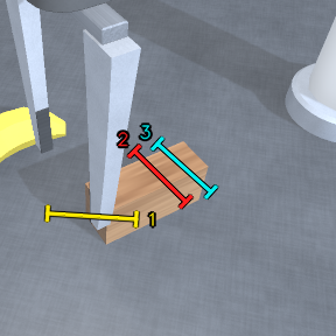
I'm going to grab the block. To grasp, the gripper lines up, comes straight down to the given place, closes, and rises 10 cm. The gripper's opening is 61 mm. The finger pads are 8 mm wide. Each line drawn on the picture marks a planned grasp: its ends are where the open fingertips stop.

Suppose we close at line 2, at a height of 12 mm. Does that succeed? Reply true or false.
true
